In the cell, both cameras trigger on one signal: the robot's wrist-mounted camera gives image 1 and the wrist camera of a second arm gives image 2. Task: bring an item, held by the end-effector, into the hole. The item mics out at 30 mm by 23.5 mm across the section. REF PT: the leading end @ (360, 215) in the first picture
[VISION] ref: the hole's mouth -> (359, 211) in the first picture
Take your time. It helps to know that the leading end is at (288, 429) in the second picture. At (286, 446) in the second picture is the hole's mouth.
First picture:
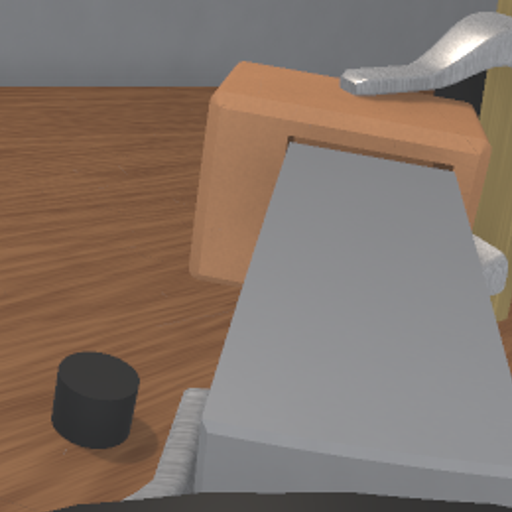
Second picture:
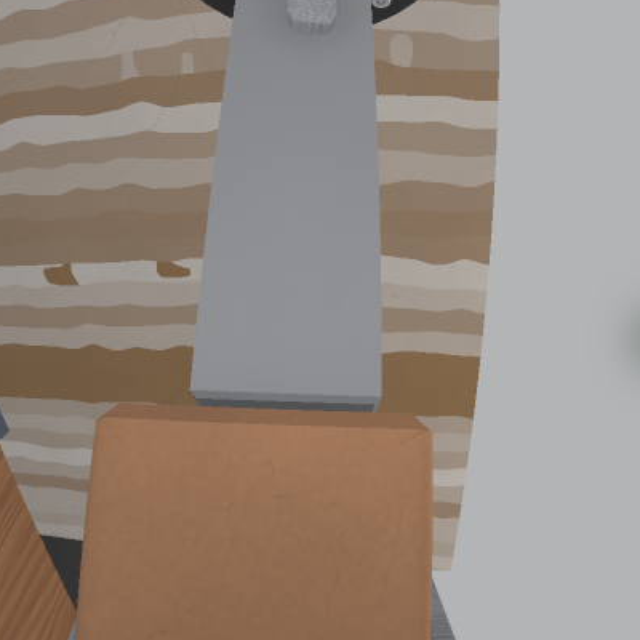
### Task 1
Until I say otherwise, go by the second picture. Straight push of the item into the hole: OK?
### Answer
Yes. It's lined up and straight, so push it straight in.
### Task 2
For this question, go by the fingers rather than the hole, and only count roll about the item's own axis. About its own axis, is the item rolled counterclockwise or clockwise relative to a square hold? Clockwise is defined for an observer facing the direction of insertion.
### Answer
clockwise
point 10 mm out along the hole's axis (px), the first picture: (358, 232)
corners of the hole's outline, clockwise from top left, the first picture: (288, 135), (454, 165), (426, 283), (268, 255)
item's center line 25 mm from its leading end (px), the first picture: (358, 275)
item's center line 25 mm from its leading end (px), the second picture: (296, 272)
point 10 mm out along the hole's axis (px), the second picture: (289, 379)
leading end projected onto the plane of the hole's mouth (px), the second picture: (288, 446)
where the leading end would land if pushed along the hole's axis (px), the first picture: (360, 210)
